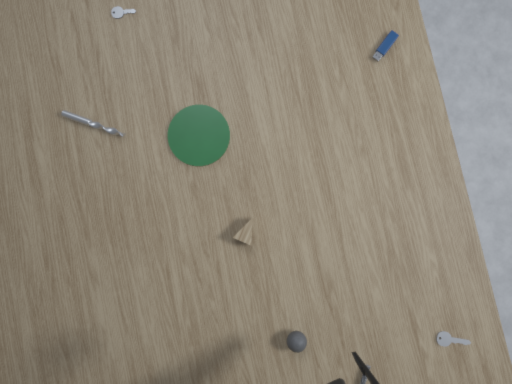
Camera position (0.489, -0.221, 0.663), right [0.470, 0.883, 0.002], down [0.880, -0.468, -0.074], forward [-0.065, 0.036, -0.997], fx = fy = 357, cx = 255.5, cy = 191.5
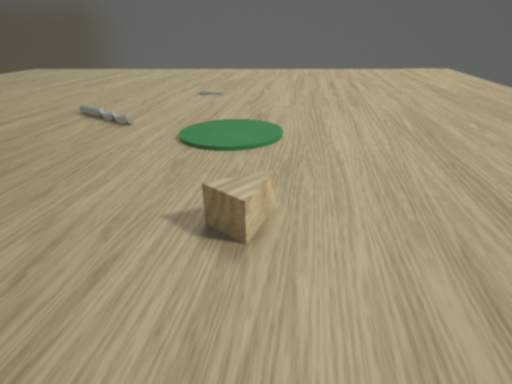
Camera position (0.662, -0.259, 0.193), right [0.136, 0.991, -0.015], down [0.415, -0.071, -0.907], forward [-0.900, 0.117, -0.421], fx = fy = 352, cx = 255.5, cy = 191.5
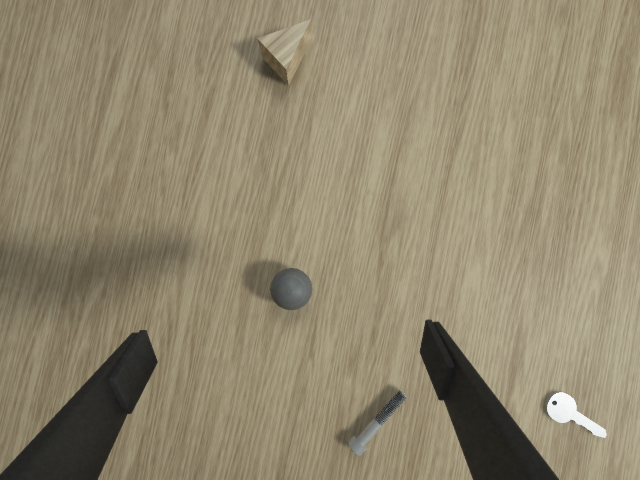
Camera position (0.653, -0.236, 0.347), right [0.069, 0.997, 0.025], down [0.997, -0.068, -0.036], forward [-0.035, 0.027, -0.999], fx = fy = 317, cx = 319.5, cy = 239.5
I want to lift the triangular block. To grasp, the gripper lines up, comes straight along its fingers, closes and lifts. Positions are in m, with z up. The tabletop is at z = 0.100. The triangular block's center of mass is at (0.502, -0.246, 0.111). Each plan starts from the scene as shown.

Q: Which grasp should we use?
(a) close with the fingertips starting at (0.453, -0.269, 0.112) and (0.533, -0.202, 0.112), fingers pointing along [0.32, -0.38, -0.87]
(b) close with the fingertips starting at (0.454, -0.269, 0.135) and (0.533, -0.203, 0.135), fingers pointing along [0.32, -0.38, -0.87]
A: (a)
